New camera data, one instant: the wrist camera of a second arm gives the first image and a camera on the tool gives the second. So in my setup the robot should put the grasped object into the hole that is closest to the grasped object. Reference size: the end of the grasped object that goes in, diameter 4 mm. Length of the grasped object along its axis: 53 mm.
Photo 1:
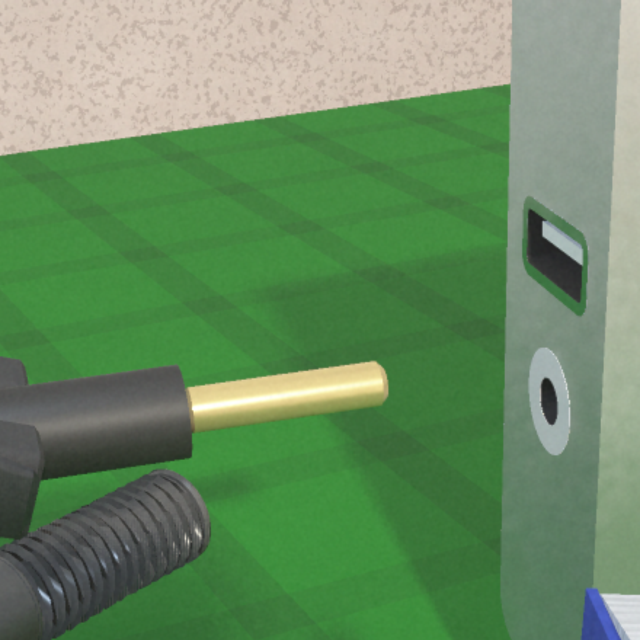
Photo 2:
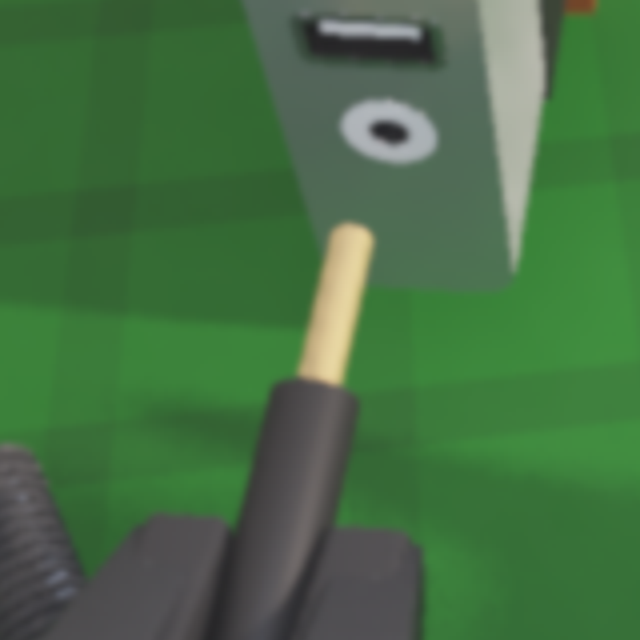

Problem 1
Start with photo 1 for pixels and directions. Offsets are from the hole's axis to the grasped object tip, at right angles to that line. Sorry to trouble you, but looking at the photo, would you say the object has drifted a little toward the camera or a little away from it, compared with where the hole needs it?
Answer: toward
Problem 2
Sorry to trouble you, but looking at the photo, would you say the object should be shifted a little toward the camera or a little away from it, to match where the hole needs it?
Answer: away
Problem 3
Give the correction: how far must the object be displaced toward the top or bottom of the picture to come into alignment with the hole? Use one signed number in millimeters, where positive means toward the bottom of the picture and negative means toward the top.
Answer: +3.5 mm
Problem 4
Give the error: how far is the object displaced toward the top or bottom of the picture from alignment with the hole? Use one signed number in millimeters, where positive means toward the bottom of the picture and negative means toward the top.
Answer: -3.5 mm
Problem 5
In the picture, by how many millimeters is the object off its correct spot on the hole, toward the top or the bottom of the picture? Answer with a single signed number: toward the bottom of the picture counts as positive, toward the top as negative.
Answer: -3.5 mm
